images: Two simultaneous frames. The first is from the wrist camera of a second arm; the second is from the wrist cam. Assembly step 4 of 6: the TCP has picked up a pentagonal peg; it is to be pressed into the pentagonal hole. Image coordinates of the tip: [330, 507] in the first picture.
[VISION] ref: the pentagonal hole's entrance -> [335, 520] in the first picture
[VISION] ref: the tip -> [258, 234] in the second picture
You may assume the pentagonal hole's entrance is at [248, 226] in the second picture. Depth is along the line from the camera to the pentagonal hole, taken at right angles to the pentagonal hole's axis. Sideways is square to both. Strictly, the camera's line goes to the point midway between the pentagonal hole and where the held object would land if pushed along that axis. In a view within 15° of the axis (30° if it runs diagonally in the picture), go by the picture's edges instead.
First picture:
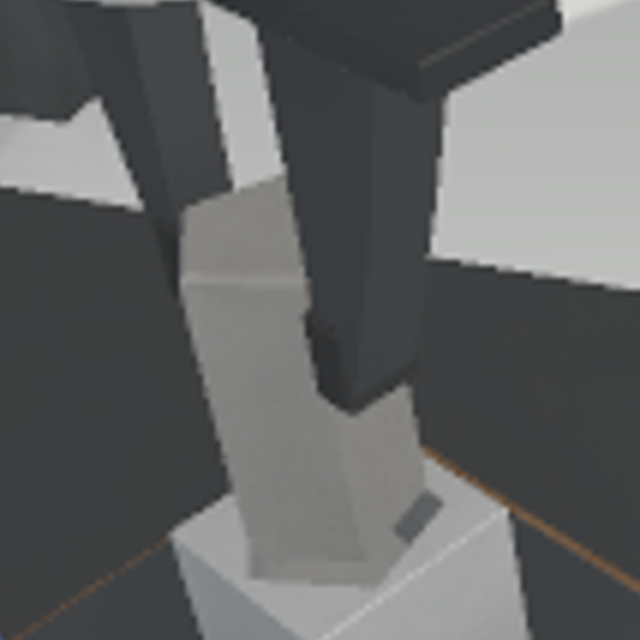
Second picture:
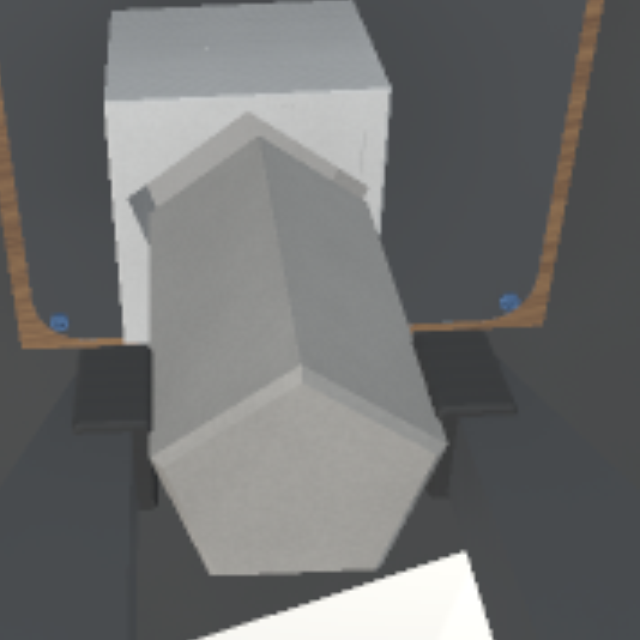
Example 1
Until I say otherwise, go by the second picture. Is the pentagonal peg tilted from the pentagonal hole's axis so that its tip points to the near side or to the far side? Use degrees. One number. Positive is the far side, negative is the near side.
0

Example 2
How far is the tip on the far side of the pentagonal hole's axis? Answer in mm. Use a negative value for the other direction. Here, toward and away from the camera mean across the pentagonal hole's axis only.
0.6

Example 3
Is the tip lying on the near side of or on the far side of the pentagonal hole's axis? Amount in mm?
far side, 0.6 mm

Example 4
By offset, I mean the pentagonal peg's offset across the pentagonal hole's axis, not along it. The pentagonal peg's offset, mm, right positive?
1.4 mm

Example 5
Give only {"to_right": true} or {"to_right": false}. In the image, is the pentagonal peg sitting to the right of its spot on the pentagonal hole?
{"to_right": true}

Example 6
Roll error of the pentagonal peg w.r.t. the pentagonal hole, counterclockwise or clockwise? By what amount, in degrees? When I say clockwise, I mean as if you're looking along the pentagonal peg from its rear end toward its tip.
0°
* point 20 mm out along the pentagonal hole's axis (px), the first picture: [315, 432]
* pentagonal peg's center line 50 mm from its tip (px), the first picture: [277, 274]
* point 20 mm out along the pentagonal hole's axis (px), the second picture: [258, 295]
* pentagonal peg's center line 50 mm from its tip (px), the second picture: [290, 440]
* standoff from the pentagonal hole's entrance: 2.0 mm
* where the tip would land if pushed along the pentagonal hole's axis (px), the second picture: [257, 228]
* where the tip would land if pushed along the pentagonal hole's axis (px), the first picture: [332, 515]

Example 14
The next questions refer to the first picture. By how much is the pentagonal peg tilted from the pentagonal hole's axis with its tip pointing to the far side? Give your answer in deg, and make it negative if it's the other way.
0

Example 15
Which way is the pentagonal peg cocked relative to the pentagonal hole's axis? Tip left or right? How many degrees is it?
0°
